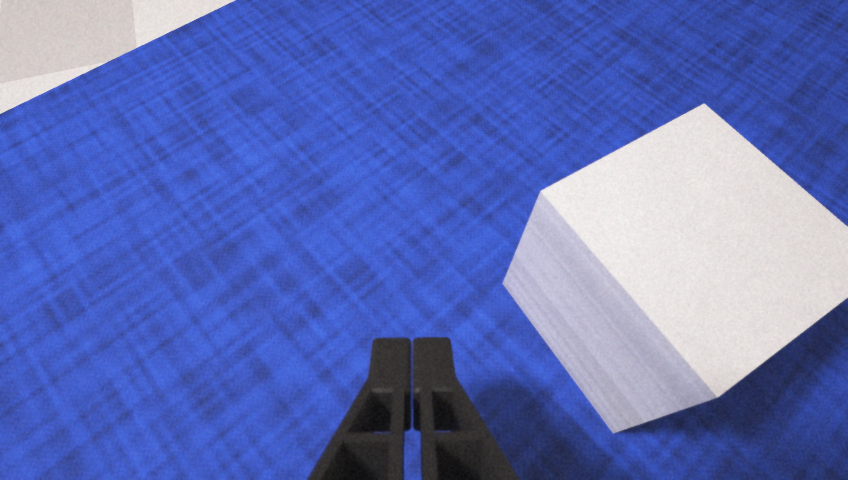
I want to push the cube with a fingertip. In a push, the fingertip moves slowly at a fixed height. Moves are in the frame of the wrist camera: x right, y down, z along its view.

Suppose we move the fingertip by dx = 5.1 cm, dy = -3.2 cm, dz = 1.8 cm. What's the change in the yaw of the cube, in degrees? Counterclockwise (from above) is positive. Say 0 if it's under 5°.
-23

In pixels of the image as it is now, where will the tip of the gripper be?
[627, 203]

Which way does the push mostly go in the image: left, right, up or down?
right

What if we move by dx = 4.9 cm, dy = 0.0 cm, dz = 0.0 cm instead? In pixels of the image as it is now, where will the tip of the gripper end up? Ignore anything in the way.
[657, 356]

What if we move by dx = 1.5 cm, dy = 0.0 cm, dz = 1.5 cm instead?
[476, 340]

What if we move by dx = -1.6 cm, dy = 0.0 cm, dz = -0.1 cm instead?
[333, 356]
